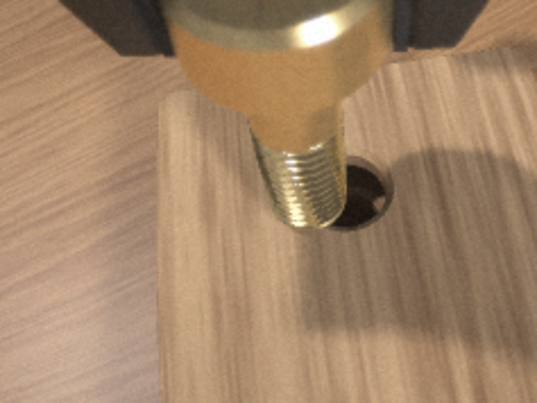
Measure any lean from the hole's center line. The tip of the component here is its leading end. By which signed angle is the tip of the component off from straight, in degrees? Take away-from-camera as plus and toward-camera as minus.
-2°
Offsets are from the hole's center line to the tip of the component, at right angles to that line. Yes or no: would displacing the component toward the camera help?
No
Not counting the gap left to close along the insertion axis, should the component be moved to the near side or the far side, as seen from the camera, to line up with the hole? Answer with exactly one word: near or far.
far
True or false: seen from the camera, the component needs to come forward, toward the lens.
False
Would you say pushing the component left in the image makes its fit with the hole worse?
Yes
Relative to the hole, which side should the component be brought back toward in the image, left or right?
Right
